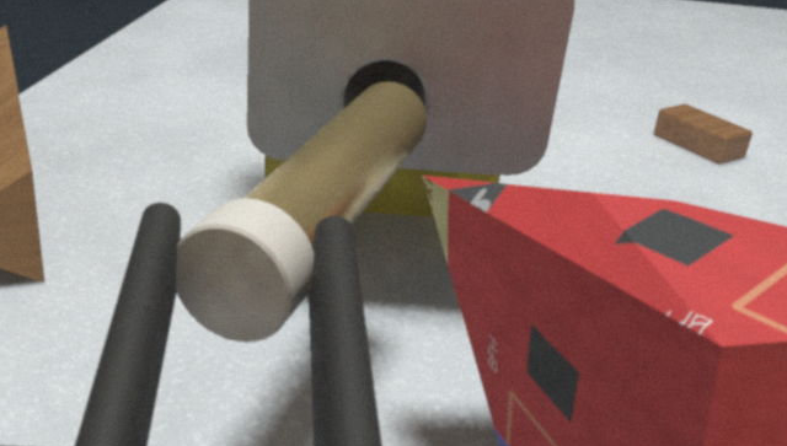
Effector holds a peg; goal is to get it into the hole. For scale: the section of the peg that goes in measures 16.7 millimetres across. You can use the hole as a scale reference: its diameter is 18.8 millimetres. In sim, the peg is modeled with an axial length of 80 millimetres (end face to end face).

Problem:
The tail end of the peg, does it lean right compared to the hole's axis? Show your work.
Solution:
Tip at (390, 118)
50 mm back along its center line: (304, 207)
If it were straight, that would be at (394, 226)
The difference has a component of 89.8 px left
At about 5.76 px/mm, that's 89.8 / 5.76 = 15.6 mm
Its tail end leans asin(15.6 / 50) = 18° that way, so its tip points right
Answer: no

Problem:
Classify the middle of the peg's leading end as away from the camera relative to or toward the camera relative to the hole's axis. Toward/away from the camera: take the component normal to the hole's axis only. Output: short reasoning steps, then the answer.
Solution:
Tip at (390, 118), hole at (384, 101)
Gap along the axis ≈ 8.3 mm
Pushed straight in, it lands at (389, 105)
Its miss has a component of 4.3 px away from the camera
Scale that way ≈ 4.15 px/mm
Offset = 4.3 / 4.15 = 1.0 mm
Answer: away

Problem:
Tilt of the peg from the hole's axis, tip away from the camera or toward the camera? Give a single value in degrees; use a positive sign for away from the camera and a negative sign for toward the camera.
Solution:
3
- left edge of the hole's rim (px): (343, 103)
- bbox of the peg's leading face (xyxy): [354, 82, 427, 154]
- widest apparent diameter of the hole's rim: 83 px
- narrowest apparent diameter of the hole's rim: 77 px
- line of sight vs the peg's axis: 25 deg
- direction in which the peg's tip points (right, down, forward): [0.39, -0.43, 0.82]
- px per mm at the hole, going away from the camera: 4.2
